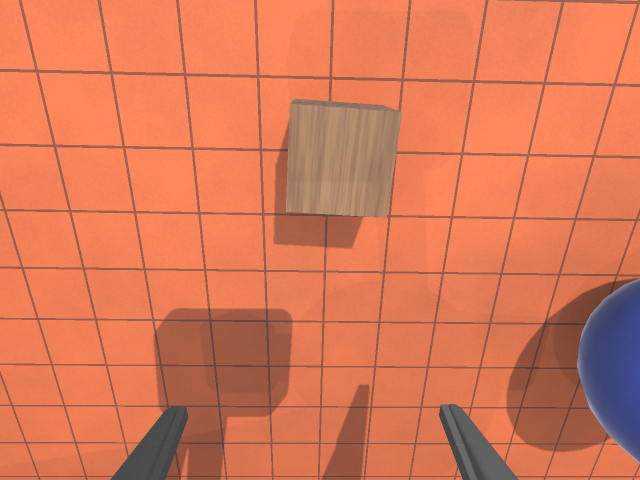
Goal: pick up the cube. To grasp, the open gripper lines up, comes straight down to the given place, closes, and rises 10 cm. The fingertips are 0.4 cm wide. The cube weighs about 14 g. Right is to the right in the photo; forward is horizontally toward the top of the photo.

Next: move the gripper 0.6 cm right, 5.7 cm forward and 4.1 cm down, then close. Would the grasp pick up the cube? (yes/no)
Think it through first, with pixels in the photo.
Open fingertips: [223, 153] and [439, 154]
Their height above the table: 1.5 cm
Way in: clear.
The fingers overlap it by 1.3 cm from their tips.
Width at the pads: 2.8 cm
Once gripped, the pads press on it head-on.
Weight: about 14 g
Center of mass: [338, 154], 0.0 cm horizontally from the middle of where it's gripped
The pads can hold that.
Answer: yes

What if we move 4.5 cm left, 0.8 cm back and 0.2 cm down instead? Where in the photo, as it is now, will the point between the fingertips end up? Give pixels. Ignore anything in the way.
[144, 429]

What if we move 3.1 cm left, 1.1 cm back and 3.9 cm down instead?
[227, 348]

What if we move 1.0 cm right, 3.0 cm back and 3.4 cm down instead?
[342, 399]
